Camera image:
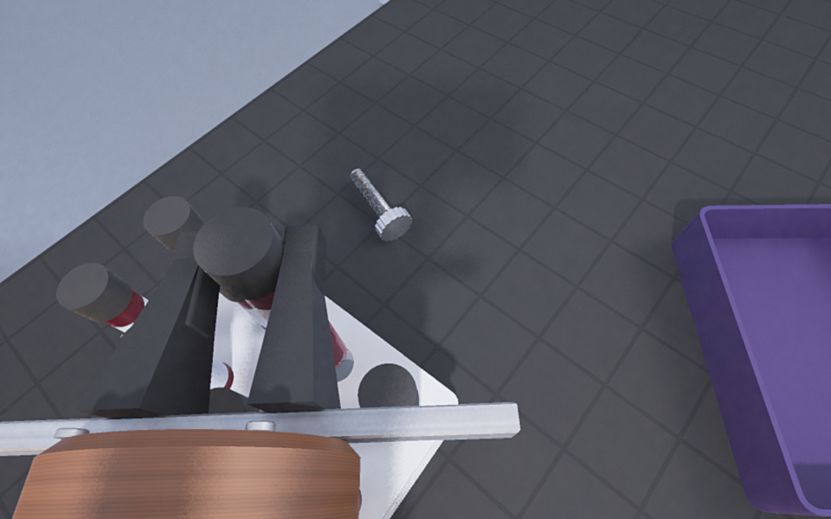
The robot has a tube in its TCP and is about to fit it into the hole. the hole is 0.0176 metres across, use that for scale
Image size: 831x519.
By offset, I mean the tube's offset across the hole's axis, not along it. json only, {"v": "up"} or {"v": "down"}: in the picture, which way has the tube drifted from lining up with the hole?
{"v": "up"}
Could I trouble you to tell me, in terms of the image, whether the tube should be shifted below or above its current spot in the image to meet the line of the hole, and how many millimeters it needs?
Below, 1.3 mm
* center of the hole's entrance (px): [335, 363]
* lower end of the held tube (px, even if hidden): [329, 354]
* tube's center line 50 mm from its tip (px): [295, 314]
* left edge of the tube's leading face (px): [313, 354]
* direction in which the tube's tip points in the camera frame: [0.06, 0.48, 0.88]
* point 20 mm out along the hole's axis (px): [325, 351]
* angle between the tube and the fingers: 90°
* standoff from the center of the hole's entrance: 1.12 cm
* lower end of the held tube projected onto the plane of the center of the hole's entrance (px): [334, 360]
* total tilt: 0°
